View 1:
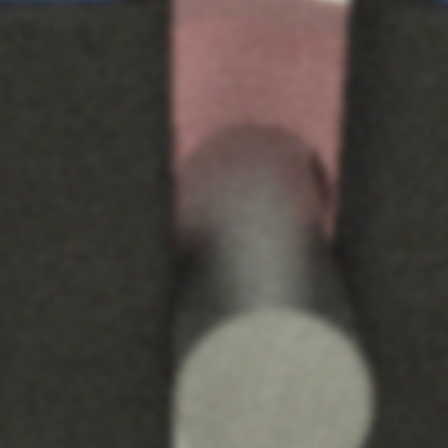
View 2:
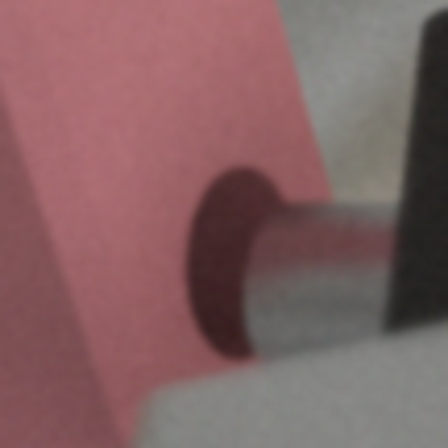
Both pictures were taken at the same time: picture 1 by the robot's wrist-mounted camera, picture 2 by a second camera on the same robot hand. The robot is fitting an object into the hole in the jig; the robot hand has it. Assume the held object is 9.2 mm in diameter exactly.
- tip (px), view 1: [245, 195]
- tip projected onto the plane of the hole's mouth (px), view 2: [242, 291]
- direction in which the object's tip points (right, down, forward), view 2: [-0.87, -0.05, 0.48]
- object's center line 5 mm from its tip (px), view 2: [384, 296]
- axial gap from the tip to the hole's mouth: 3 mm
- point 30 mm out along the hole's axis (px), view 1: [279, 333]
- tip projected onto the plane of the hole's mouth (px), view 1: [243, 183]
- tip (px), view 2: [298, 294]
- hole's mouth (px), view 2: [242, 263]
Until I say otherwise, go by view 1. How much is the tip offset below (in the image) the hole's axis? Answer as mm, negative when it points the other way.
-1
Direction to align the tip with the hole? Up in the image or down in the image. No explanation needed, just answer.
down
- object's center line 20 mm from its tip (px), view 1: [256, 282]
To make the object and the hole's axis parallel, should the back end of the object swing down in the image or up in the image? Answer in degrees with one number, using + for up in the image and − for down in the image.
+0.1
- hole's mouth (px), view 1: [259, 197]
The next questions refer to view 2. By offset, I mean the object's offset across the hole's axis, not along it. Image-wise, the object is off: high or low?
Low
